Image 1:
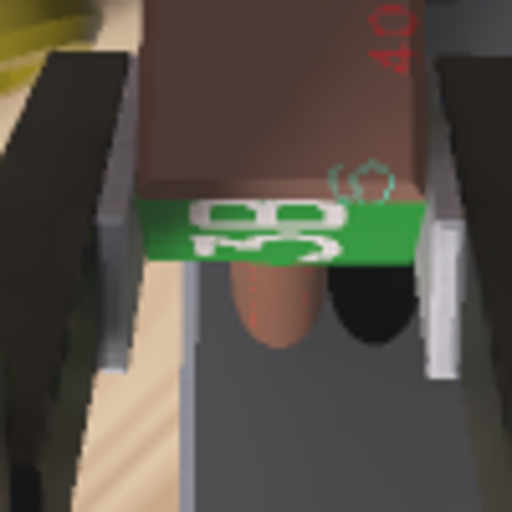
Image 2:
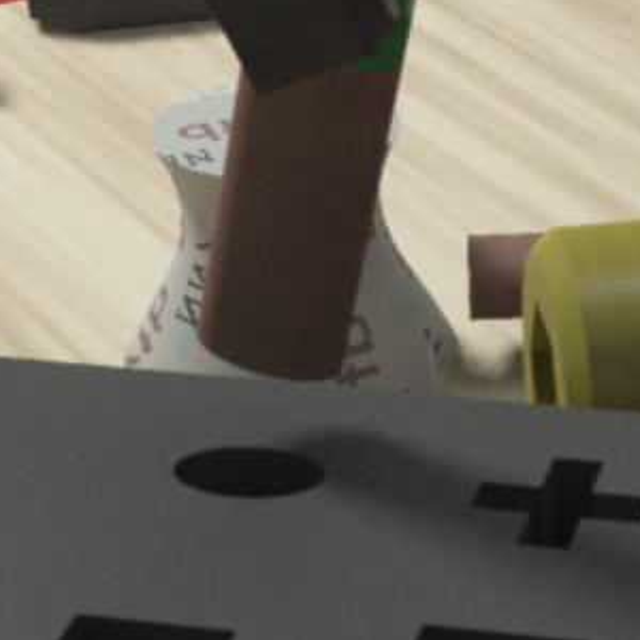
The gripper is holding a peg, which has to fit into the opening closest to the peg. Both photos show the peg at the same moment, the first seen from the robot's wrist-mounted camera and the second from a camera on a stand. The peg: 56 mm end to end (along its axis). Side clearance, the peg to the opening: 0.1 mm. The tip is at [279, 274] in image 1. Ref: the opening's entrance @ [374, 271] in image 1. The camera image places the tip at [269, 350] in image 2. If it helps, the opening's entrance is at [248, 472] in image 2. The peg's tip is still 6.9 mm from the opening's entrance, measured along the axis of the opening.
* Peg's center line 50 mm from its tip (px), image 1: [281, 89]
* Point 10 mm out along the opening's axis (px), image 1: [378, 271]
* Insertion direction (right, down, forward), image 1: [0.03, 0.08, 1.00]
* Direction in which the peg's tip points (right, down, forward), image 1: [0.02, 0.31, 0.95]
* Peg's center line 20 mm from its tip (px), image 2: [308, 137]
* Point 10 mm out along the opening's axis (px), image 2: [240, 363]
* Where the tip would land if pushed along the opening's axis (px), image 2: [274, 423]
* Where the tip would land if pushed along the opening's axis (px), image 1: [280, 274]
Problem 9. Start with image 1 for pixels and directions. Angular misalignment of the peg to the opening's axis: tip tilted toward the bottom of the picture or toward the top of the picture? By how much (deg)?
Down, 13°
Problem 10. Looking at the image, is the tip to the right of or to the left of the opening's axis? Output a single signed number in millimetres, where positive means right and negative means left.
-8
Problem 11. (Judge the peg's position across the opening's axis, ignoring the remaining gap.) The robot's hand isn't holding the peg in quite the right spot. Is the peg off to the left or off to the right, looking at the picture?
It's off to the left.
